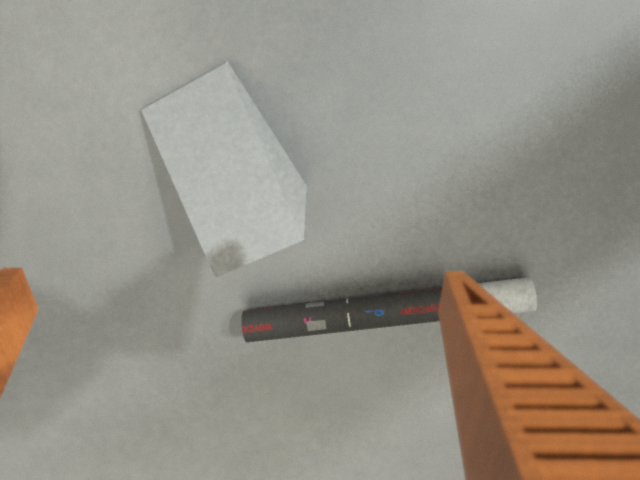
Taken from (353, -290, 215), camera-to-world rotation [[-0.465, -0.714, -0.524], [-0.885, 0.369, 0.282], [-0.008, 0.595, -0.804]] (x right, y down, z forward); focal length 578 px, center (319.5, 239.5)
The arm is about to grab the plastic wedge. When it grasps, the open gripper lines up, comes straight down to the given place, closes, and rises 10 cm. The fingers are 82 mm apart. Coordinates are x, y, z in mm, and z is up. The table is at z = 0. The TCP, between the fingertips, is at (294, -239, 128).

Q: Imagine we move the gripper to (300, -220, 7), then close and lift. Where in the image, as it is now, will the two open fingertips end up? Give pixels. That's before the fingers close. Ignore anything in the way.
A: (113, 80) and (334, 81)

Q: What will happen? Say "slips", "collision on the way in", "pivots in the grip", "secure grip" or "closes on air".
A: slips
